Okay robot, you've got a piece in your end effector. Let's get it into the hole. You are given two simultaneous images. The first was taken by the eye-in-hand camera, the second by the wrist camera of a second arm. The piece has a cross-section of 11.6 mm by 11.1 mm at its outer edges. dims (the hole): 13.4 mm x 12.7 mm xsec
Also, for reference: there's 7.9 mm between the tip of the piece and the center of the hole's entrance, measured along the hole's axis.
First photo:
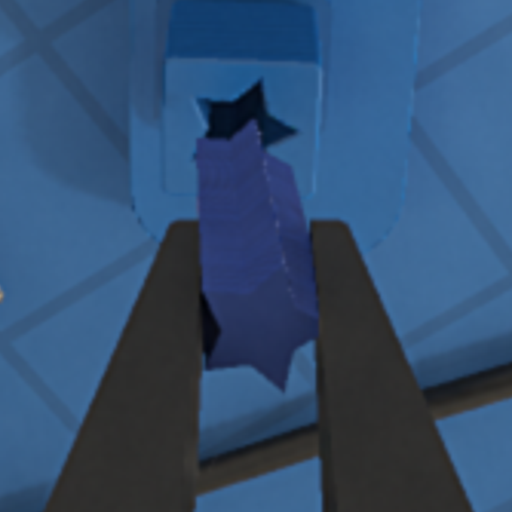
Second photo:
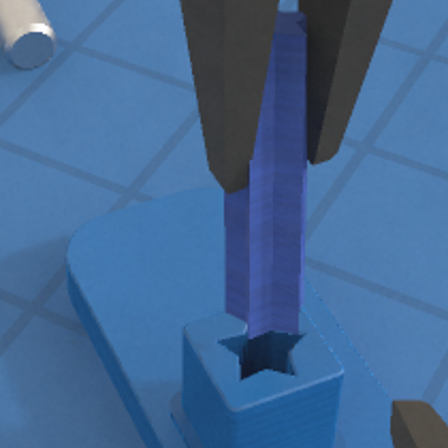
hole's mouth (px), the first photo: (240, 130)
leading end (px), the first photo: (238, 166)
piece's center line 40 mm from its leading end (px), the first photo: (257, 298)
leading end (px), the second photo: (267, 316)
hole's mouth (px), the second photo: (262, 347)
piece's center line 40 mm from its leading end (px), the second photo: (269, 71)
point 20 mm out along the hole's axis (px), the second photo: (269, 254)
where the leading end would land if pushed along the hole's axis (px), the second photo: (264, 350)
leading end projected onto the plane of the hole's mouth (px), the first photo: (239, 136)
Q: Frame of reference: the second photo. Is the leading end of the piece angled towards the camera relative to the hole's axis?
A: yes
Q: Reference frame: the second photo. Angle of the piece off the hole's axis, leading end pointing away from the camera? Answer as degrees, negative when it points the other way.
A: -11
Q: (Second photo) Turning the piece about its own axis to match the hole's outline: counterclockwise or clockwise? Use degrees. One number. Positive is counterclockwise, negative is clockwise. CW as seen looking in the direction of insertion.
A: -2
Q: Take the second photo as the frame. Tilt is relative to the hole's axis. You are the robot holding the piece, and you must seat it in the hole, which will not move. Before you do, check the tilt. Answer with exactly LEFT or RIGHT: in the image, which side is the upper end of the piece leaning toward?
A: LEFT
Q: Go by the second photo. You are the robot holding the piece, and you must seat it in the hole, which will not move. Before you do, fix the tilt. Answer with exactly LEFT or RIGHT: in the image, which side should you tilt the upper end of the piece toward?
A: RIGHT
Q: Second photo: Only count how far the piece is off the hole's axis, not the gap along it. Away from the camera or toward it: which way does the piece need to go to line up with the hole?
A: away
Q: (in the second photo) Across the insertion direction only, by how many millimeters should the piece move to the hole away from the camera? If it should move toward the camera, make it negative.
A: +0.7 mm
